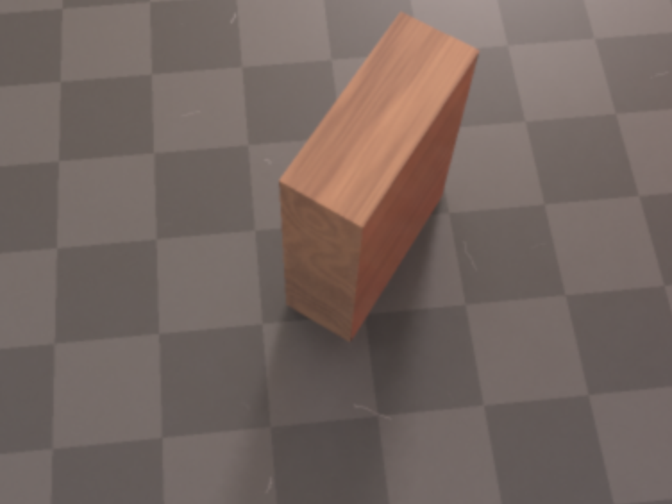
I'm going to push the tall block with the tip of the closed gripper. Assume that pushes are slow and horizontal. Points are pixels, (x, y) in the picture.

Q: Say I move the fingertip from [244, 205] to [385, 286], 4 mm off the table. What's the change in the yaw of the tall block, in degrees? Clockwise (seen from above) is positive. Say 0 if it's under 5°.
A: -49
